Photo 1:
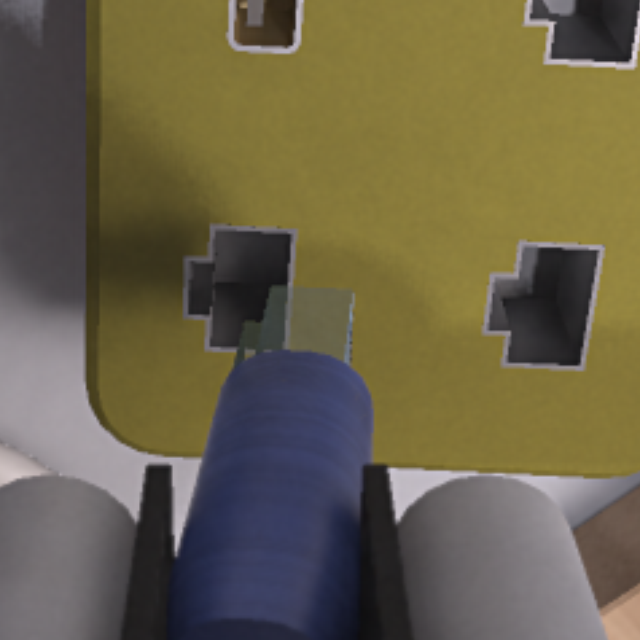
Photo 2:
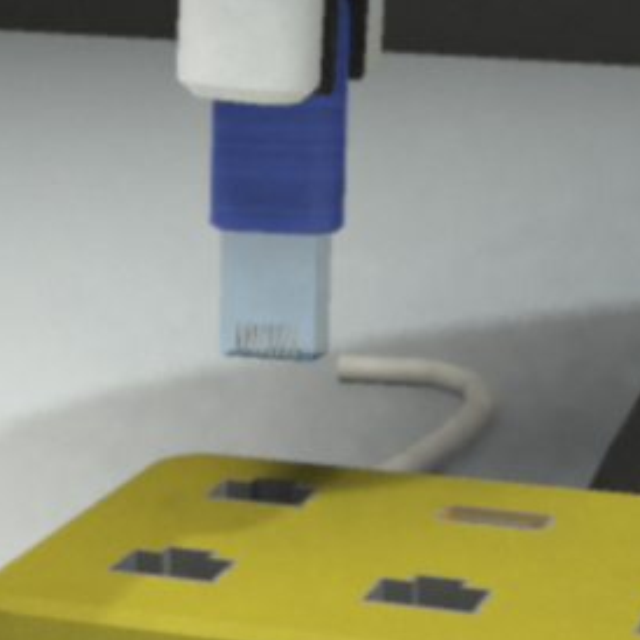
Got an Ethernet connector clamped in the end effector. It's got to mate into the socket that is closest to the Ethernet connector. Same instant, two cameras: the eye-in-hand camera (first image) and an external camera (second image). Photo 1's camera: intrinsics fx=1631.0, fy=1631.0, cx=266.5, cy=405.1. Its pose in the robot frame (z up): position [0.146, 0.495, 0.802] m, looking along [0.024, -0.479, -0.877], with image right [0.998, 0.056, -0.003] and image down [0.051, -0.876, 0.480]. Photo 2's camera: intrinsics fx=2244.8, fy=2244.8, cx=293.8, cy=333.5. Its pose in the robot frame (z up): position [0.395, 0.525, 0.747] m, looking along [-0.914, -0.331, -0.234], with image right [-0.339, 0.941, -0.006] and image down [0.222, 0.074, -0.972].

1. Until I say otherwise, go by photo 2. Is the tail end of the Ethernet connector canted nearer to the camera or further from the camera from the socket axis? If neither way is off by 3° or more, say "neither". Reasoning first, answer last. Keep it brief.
If it were straight, the Ethernet connector would be seen about 76° from end-on
It's seen about 81° from end-on
Its tail end leans 81 - 76 = 5° further from the camera, so its leading end points nearer to the camera
Answer: Further

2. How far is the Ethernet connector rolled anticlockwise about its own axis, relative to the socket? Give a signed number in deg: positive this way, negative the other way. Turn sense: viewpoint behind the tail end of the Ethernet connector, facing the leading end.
+3

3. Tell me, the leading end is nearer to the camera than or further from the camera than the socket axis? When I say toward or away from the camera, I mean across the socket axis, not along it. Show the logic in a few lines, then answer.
Photo 2: leading end at (274, 354), socket at (261, 493)
Photo 1: leading end at (311, 350), socket at (249, 291)
Let g be the gap along the axis, d the offset away from photo 2's camera, and s the offset to the right in photo 2
s ≈ 1.7 mm
In photo 2 it looks 16.4 mm out along the axis: 0.95 g + 0.3 d = 16.4
In photo 1 it looks 5.2 mm across the axis (right is positive): -0.94 d - 0.33 s = 5.2
Solving: g = 19.2 mm, d = -6.1 mm
Answer: Nearer

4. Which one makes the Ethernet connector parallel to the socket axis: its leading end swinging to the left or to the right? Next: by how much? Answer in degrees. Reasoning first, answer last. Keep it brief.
Leading end at (274, 354)
20 mm back along its center line: (277, 186)
If it were straight, that would be at (272, 188)
The difference has a component of 5.1 px to the right
At about 8.53 px/mm, that's 5.1 / 8.53 = 0.6 mm
Its tail end leans asin(0.6 / 20) = 2° that way, so its leading end points to the left
Answer: Right, 2°
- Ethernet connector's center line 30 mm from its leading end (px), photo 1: (276, 553)
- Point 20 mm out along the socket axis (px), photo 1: (246, 392)
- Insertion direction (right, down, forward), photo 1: [0.00, -0.48, 0.88]
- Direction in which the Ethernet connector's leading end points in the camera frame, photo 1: [0.10, -0.48, 0.87]
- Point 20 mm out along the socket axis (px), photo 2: (260, 335)
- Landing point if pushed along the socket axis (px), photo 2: (275, 508)
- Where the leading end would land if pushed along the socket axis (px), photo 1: (307, 257)

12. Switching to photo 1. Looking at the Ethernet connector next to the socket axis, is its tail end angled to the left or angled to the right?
Left

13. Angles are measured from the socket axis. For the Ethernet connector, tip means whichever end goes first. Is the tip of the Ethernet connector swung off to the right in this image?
Yes.

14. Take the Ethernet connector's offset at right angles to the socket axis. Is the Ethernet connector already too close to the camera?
Yes

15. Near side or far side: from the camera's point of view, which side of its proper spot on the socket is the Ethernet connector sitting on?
Near side
